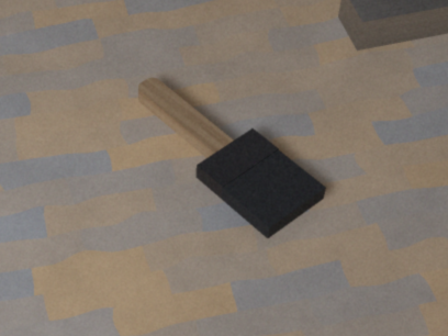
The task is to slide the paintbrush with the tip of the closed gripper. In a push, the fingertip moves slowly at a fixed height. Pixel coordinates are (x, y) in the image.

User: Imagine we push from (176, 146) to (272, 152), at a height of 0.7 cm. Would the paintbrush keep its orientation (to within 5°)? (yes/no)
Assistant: no
